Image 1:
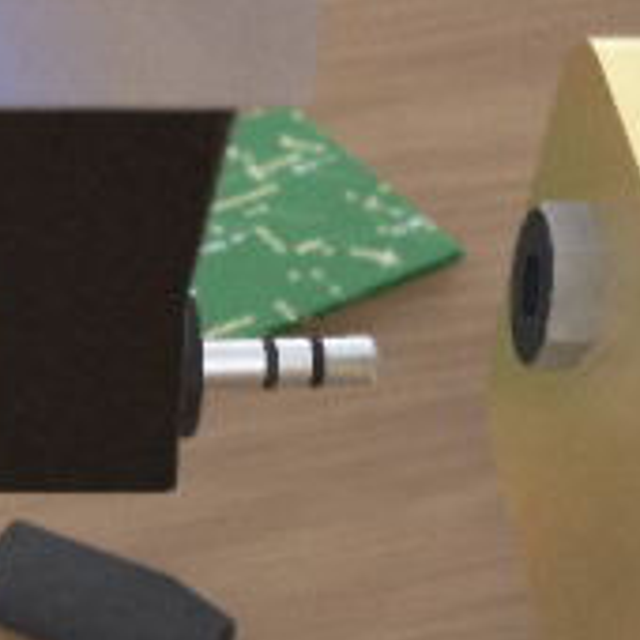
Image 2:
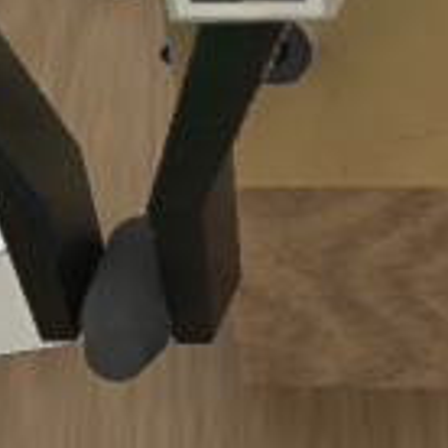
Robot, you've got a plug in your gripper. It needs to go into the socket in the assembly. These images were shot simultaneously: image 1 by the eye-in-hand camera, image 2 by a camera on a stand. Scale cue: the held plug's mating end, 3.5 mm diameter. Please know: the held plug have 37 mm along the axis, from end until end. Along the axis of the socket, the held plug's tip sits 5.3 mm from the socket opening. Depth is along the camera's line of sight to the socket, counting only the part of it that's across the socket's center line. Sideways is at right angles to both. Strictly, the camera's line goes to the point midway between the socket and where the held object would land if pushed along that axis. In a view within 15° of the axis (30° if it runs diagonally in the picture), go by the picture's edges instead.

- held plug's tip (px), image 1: (374, 361)
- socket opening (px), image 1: (530, 287)
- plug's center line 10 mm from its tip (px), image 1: (242, 365)
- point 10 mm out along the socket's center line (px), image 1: (371, 288)
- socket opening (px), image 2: (273, 49)
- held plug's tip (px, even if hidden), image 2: (169, 198)
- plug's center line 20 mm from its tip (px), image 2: (141, 279)
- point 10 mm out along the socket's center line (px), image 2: (255, 89)
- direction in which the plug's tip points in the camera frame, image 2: [0.09, -0.58, 0.81]
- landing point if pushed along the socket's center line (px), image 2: (179, 177)
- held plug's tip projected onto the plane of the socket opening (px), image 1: (444, 361)
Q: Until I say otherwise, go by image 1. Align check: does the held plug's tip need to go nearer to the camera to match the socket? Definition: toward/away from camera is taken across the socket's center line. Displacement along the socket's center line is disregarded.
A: yes
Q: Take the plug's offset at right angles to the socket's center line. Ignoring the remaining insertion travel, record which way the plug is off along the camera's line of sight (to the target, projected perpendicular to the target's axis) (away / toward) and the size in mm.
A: Away, 21.8 mm
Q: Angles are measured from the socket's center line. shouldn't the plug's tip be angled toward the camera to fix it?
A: yes
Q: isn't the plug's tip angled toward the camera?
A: no
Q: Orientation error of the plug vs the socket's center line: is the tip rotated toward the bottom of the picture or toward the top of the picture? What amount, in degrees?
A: up, 1°
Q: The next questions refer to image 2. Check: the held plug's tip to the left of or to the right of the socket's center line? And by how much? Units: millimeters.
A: left, 3.8 mm
